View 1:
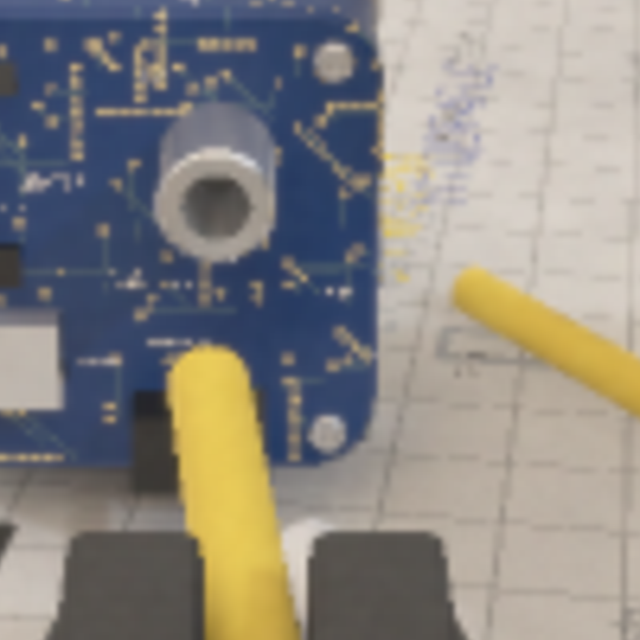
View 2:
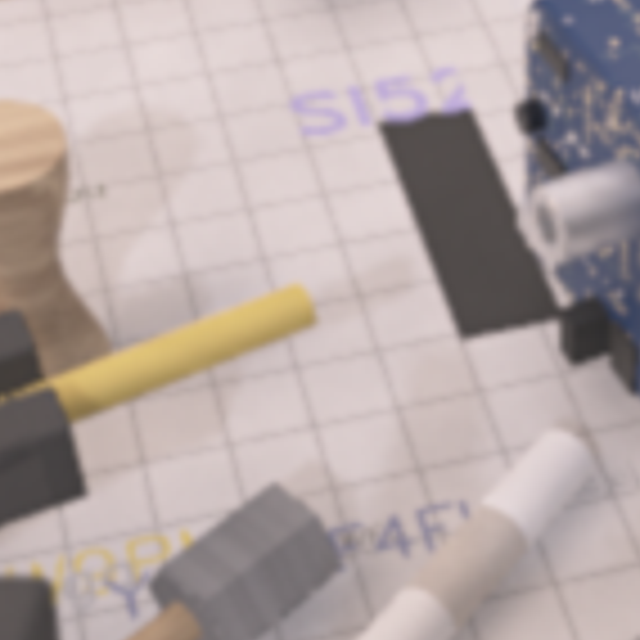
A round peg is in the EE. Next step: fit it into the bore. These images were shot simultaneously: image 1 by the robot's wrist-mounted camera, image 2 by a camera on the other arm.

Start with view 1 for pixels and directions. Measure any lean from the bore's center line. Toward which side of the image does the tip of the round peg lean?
Left
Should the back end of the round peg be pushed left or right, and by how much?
Left, 5°
